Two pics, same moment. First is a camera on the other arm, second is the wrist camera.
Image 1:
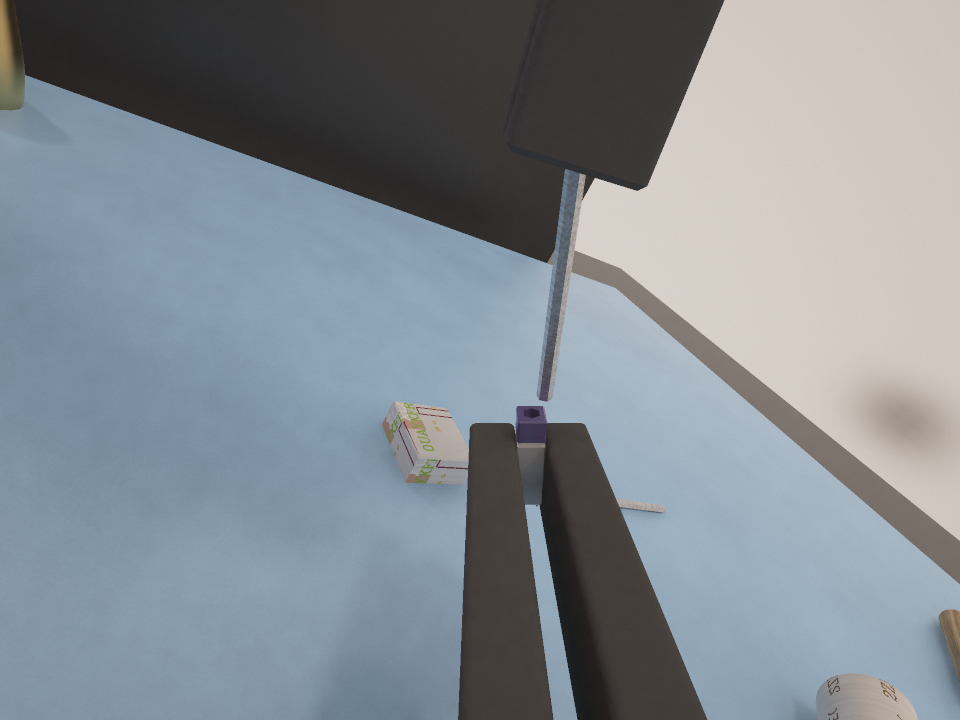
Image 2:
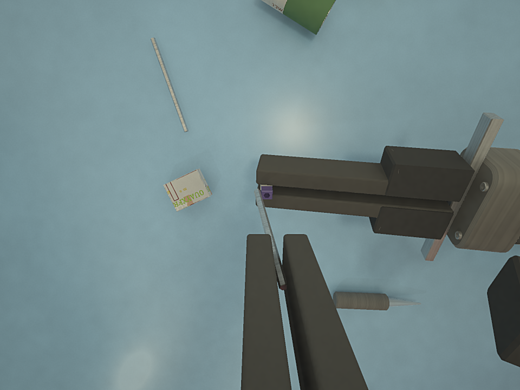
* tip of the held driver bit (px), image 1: x=544, y=397
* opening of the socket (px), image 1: x=531, y=413
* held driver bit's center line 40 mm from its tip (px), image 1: x=567, y=227
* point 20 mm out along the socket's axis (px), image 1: x=535, y=328
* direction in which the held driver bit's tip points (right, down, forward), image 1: [-0.04, 0.82, 0.57]
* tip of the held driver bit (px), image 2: x=256, y=191
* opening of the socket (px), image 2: x=266, y=195
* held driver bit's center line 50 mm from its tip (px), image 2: x=273, y=249
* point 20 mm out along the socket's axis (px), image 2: x=268, y=216
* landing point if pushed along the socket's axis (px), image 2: x=256, y=190
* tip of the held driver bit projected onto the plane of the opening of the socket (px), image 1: x=544, y=398
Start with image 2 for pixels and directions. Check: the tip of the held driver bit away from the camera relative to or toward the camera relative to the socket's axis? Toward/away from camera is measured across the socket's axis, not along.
toward
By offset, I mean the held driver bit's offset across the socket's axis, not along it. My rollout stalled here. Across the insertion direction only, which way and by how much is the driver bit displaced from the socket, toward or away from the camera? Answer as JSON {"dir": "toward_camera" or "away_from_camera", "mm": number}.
{"dir": "toward_camera", "mm": 3.7}
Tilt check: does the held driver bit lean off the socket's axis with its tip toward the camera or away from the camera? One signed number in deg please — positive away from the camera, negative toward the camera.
+2
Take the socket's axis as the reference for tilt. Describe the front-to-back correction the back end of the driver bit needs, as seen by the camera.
Leaning away from the camera
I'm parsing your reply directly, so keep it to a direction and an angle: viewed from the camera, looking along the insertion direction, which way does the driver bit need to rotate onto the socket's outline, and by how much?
clockwise 15°
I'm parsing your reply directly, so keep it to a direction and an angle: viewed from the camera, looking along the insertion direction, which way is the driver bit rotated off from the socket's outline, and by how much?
counterclockwise 15°
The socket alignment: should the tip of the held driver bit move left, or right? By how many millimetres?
right, 5.7 mm
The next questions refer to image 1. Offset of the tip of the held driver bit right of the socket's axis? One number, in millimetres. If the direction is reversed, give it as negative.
+2.6
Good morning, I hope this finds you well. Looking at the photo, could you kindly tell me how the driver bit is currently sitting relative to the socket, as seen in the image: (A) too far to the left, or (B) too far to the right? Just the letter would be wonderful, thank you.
B
